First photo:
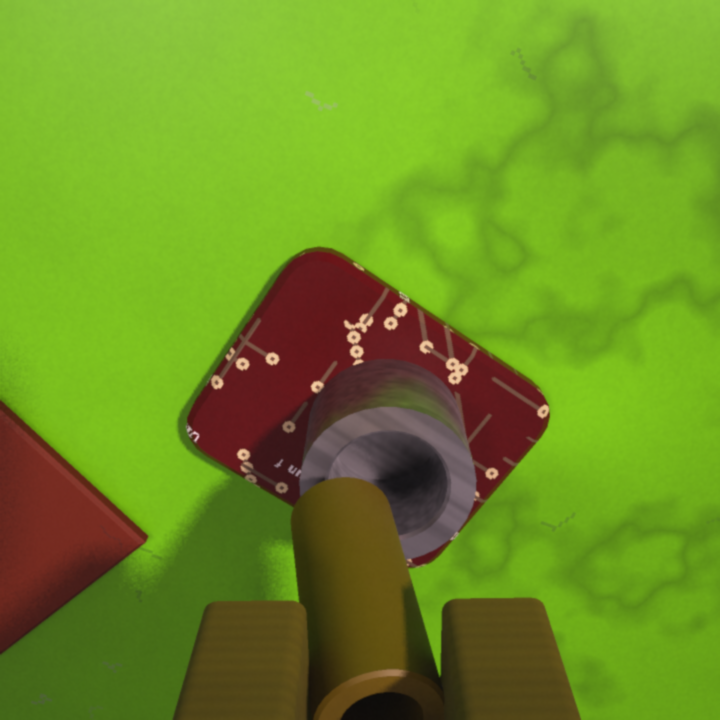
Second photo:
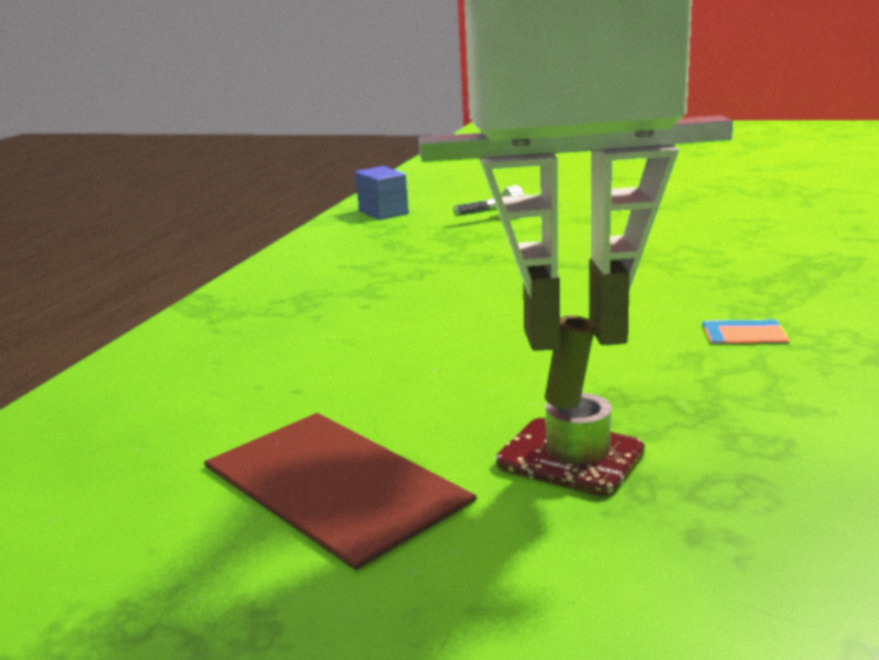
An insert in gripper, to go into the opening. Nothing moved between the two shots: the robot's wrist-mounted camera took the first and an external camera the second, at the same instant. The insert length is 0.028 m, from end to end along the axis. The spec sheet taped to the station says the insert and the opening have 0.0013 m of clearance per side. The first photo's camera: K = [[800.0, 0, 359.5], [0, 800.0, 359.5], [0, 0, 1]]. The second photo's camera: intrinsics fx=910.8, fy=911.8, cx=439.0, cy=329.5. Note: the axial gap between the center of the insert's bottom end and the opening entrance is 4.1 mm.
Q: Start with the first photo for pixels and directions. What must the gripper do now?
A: Swing the insert's tail end 9° left and 6° closer to the camera, pivoting on its tip. Move the insert 5.5 mm right and 1.8 mm closer to the camera. Then guide it straight in.
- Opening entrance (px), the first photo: (387, 487)
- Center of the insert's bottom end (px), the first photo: (341, 518)
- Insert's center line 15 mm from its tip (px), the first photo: (359, 613)
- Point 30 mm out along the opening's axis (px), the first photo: (397, 668)
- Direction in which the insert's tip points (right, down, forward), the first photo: [-0.14, -0.45, 0.88]
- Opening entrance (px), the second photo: (578, 407)
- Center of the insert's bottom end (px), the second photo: (562, 399)
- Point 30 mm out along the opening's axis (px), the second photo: (578, 321)
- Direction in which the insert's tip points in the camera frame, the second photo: [-0.10, 0.88, 0.46]
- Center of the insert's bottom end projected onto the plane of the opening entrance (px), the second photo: (562, 410)
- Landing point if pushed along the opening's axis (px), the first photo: (342, 500)
